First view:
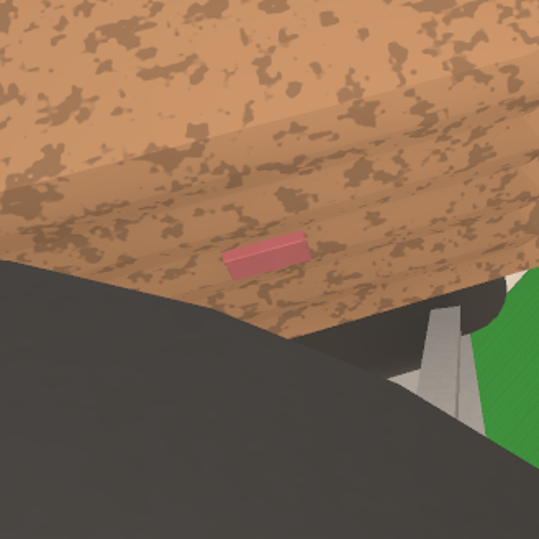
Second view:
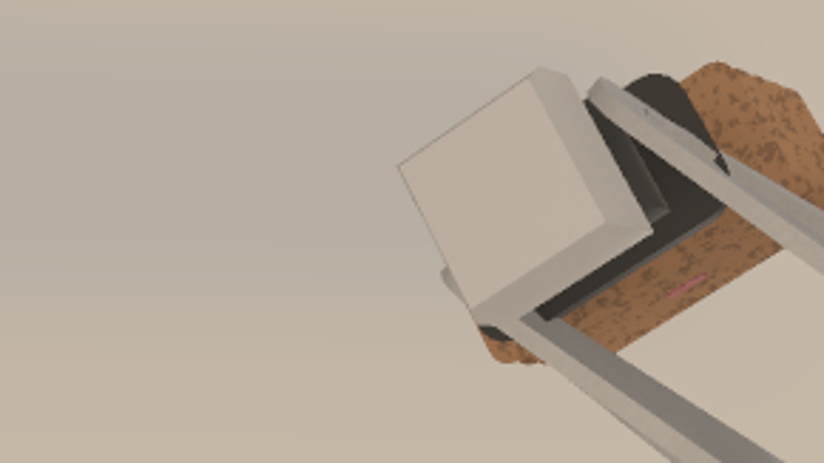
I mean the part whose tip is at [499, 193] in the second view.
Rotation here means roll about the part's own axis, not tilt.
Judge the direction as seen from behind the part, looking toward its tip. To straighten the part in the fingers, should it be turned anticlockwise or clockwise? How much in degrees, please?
Clockwise, 18°
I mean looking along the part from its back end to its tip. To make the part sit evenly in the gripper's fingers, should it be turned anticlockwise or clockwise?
Clockwise
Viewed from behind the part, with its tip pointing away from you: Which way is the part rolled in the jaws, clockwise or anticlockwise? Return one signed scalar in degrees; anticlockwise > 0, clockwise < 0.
18
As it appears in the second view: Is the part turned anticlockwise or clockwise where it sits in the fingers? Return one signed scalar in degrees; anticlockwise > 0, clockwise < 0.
-18
